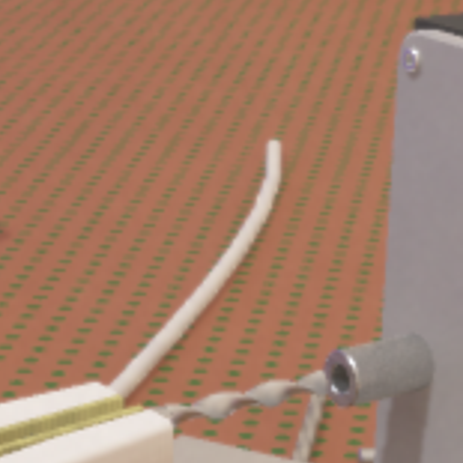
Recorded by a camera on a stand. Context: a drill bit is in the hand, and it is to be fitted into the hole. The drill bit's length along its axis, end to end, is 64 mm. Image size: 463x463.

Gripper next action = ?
It's lined up and straight, so slide it straight in.
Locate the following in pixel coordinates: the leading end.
(323, 382)
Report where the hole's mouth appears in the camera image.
(339, 379)
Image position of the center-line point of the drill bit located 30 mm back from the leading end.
(189, 413)
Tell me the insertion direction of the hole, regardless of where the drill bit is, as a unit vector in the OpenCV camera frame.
[0.73, -0.02, 0.69]
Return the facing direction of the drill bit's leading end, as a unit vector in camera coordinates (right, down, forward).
[0.73, -0.02, 0.69]
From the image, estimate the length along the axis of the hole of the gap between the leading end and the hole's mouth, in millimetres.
3.8 mm
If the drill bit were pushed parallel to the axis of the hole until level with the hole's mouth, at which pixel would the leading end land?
(339, 378)
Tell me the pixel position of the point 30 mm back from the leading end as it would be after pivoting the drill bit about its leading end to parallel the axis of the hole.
(189, 413)
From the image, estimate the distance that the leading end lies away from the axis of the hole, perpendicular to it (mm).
0.1 mm
